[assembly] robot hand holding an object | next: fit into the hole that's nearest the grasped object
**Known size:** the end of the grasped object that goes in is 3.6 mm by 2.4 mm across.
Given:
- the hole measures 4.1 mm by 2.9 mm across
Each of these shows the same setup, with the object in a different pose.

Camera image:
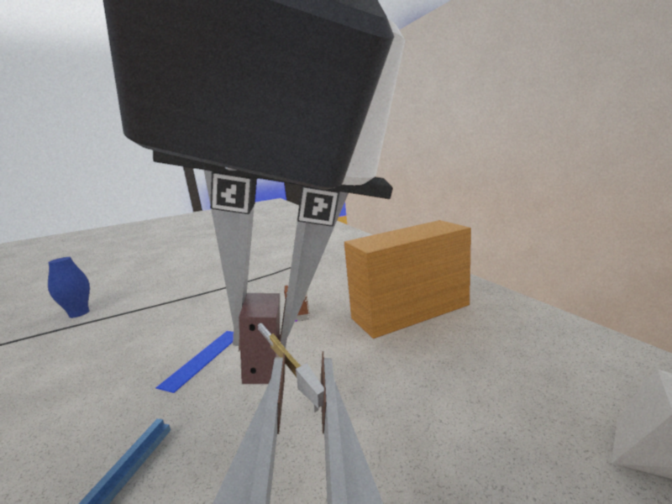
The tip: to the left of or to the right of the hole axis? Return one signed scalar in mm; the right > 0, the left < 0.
+4

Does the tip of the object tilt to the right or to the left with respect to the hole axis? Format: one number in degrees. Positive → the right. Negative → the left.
-33

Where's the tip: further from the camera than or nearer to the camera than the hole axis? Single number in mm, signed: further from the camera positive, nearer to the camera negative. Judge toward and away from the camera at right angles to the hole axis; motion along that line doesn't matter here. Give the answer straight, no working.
-6

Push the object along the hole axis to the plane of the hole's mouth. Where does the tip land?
(261, 319)

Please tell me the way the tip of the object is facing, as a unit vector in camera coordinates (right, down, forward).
[-0.60, -0.35, 0.72]

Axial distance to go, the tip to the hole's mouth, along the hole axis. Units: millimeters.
6 mm

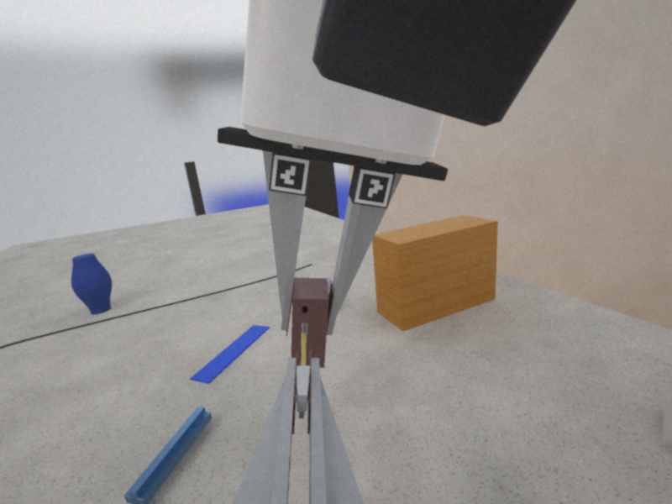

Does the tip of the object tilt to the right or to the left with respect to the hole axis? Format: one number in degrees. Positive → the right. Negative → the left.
0

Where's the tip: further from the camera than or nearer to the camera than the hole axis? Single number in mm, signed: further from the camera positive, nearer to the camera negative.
+6

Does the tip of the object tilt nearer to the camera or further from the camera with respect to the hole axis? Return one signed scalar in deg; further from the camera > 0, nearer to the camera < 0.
+2

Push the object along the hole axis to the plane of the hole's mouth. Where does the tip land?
(304, 320)

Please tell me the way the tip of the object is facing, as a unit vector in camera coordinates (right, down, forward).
[-0.08, -0.32, 0.94]

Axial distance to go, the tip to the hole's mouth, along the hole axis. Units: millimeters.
4 mm
